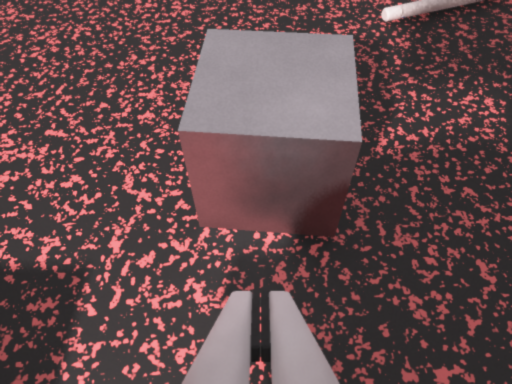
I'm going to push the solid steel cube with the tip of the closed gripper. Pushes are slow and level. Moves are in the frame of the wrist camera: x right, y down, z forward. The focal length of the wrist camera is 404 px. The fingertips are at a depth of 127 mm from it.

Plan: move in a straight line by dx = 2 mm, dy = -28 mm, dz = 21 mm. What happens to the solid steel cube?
It slides along with almost no turn.

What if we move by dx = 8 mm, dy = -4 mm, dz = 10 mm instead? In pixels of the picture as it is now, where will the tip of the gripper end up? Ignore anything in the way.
(283, 276)

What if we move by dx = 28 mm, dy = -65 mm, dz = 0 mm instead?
(349, 88)
